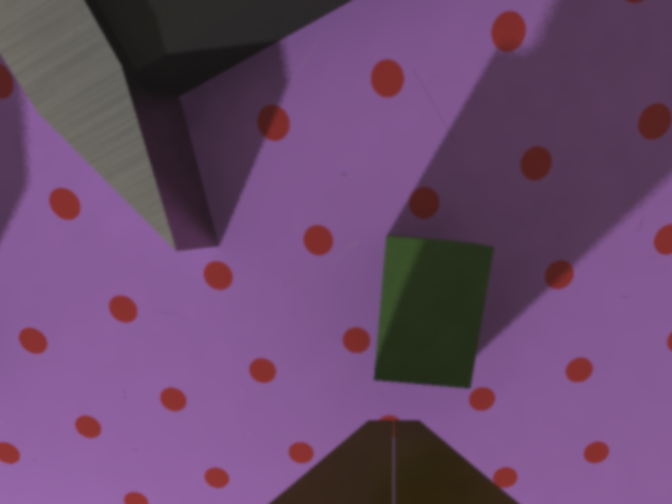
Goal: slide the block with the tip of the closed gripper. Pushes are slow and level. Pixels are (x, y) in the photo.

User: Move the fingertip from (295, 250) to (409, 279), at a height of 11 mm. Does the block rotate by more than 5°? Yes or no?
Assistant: Yes
